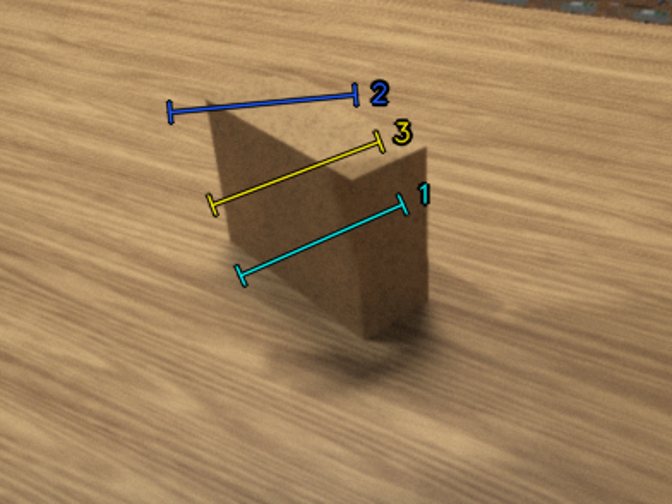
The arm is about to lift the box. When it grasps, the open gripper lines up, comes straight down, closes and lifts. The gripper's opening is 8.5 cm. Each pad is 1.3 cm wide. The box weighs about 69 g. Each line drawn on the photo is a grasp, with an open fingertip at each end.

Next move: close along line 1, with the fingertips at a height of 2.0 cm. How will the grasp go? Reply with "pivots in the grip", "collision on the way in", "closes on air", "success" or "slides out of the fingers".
success
